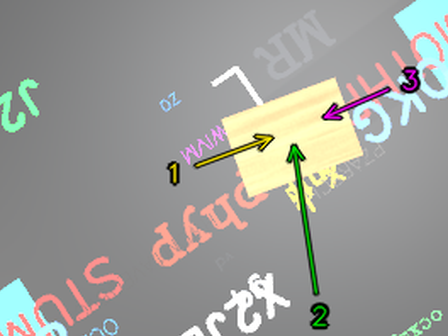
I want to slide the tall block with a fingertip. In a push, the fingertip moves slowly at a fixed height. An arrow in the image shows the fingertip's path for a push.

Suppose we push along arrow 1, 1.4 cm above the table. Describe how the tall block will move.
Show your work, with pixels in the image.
The push goes from (196, 165) to (270, 138).
In the image, it goes mostly right.
The center of mass is at (292, 132).
The push's line passes through the center of mass.
Pushing right, through the center of mass, slides it with almost no turn.
Answer: It slides along with almost no turn.
